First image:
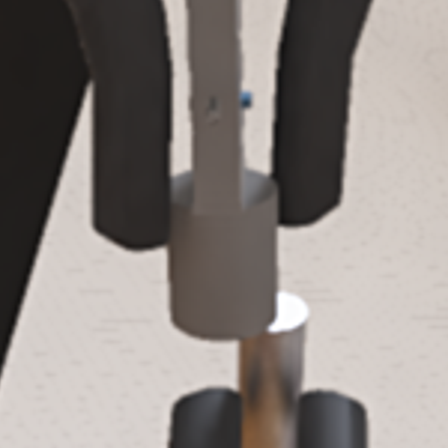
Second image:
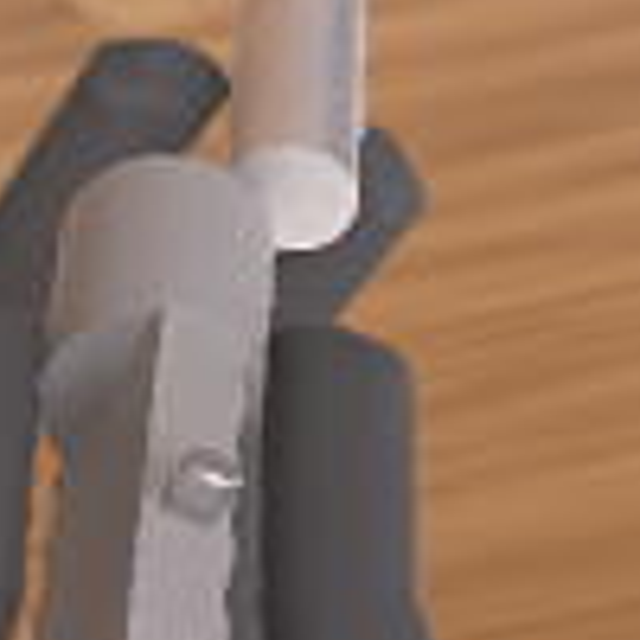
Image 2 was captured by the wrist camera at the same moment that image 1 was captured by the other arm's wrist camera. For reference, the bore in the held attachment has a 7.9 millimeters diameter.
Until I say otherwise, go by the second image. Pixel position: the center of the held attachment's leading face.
[168, 240]

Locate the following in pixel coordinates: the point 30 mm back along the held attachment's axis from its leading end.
[127, 615]

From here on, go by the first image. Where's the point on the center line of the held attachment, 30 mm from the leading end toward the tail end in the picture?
[215, 38]

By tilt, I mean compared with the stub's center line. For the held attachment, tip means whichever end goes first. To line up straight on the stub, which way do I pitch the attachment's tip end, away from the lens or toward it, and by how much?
Away from the lens, 5°

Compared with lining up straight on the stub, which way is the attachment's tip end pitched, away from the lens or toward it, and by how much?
Toward the lens, 5°

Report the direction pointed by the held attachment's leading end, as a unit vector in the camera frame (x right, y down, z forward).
[-0.01, 0.88, 0.47]

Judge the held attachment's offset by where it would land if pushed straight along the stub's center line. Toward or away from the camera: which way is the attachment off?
Toward the camera

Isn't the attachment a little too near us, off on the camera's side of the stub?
Yes

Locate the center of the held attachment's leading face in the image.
[224, 317]

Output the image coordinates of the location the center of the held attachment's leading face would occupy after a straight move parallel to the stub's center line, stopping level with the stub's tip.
[224, 331]

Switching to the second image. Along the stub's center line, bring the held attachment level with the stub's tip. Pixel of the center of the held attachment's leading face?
[170, 218]

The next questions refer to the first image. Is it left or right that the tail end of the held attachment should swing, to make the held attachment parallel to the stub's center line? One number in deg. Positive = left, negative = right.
-2

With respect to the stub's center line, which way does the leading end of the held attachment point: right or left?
Right

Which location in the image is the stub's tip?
[272, 310]

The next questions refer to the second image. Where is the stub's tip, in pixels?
[289, 199]

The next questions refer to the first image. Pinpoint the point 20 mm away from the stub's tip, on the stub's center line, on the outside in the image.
[276, 142]

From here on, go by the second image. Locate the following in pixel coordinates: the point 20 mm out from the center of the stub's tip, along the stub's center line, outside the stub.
[272, 462]
